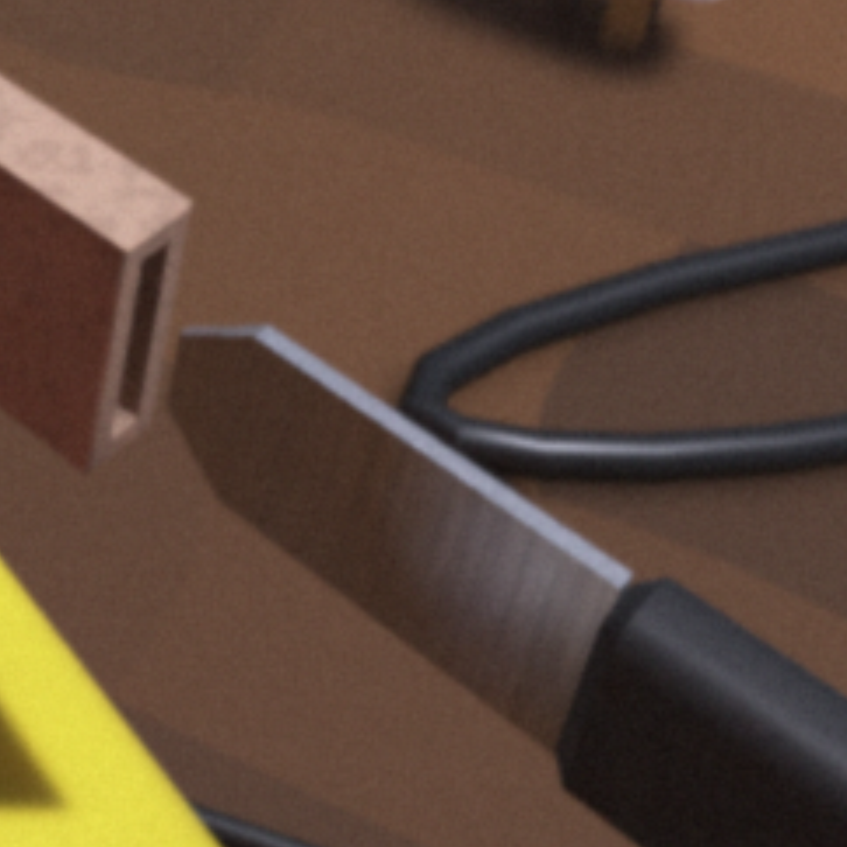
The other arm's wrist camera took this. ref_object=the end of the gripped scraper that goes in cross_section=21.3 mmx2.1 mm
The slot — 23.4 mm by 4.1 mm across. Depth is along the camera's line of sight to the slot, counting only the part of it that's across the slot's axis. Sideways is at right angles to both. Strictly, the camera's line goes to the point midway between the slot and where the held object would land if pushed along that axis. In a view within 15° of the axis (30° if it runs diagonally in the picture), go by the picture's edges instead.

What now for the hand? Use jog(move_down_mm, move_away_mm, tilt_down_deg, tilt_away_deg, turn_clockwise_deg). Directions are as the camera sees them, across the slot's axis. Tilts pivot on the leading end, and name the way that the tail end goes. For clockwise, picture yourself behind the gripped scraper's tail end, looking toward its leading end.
jog(0.1, -0.5, 0, 0, 0)
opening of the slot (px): (139, 342)
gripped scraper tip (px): (176, 367)
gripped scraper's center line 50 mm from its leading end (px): (657, 714)
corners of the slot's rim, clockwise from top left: (141, 260), (169, 240), (137, 419), (110, 440)
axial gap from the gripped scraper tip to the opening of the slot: 4.2 mm
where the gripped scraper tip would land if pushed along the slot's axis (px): (142, 343)
